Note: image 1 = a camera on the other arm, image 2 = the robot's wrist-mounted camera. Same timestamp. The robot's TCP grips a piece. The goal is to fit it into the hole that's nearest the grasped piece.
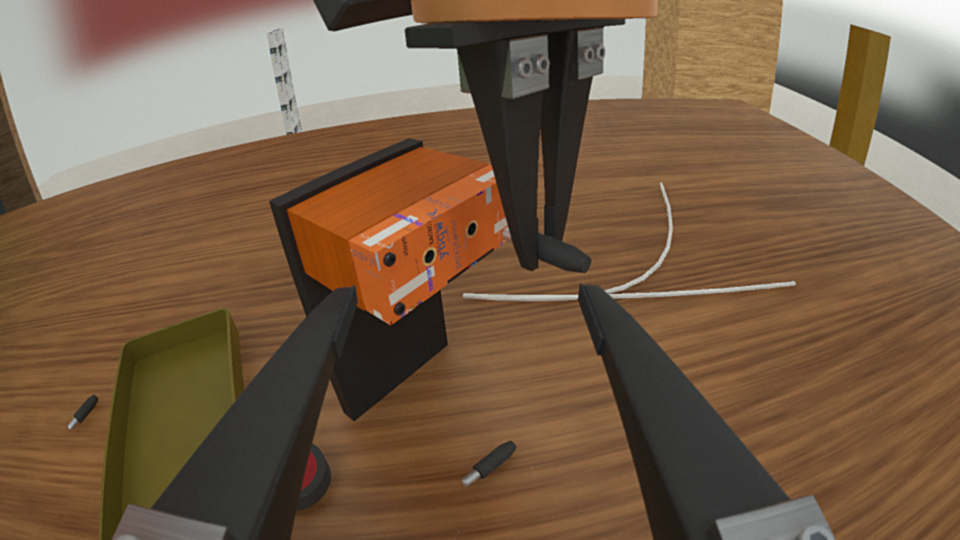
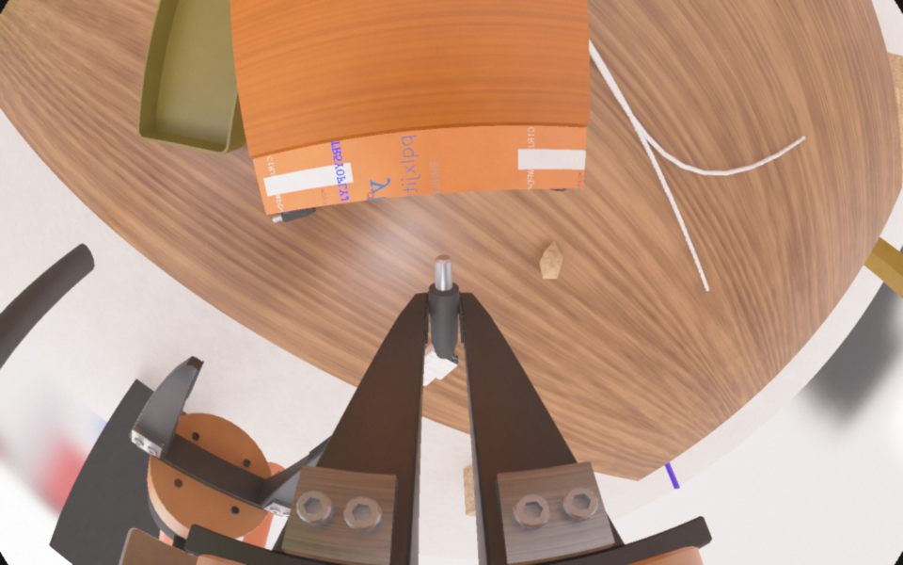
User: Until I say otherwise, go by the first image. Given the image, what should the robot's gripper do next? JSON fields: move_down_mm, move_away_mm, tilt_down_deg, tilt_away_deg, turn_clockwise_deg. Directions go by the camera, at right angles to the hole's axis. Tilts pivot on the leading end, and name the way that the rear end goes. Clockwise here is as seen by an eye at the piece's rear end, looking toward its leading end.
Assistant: {"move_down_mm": 3.3, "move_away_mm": 8.4, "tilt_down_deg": -1, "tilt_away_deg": 4, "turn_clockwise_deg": 0}
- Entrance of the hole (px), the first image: (471, 229)
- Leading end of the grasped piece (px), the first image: (505, 233)
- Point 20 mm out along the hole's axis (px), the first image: (507, 242)
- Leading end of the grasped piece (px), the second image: (443, 257)
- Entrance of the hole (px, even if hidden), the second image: (453, 177)
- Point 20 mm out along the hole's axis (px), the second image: (457, 238)
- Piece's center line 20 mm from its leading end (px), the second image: (444, 311)
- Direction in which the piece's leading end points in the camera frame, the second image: [0.00, -0.86, -0.51]
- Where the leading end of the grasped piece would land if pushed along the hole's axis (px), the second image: (437, 185)
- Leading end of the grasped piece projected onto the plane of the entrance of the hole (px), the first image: (463, 218)

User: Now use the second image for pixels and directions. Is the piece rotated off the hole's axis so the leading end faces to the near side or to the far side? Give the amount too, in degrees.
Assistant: 1.4 deg to the far side

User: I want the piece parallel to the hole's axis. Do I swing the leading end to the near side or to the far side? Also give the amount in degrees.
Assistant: 1.4 deg to the near side

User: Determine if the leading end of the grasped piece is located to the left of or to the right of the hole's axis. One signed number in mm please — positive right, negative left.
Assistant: -4.7

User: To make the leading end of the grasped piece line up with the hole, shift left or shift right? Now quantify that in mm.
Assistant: 4.7 mm right
